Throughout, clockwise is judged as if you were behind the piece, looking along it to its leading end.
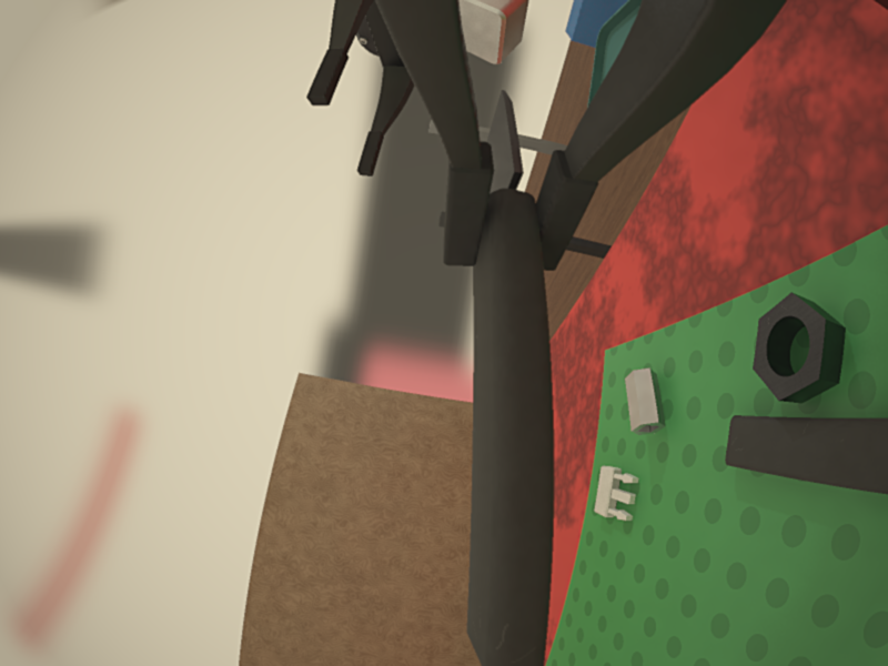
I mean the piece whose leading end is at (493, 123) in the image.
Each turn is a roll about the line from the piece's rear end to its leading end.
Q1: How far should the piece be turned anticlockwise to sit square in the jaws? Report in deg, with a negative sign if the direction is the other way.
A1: 4
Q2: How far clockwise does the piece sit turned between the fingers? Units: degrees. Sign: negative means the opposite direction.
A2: 4
